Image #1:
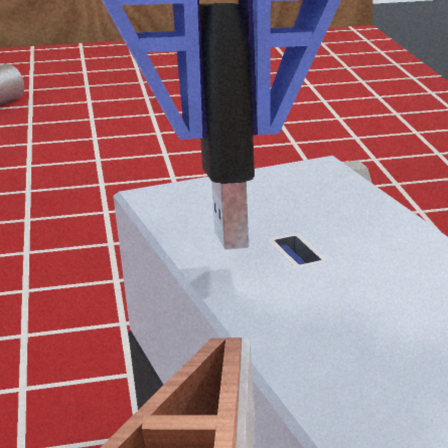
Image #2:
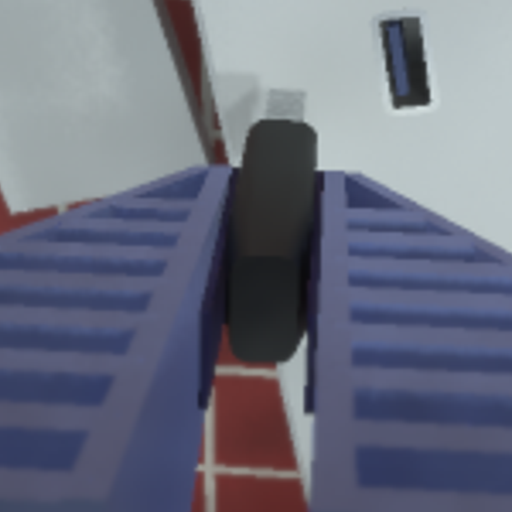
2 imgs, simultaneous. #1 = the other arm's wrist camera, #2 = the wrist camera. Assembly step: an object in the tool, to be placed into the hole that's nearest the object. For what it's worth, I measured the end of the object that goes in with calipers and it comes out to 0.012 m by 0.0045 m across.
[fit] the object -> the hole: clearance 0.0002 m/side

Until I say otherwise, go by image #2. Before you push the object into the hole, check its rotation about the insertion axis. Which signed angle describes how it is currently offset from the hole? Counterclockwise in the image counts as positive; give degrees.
-11°
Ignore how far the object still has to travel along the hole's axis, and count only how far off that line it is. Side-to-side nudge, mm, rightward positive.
13.9 mm
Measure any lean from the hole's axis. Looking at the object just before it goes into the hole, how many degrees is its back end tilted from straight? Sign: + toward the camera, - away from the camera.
+9°
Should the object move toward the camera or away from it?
toward
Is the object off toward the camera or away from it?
away
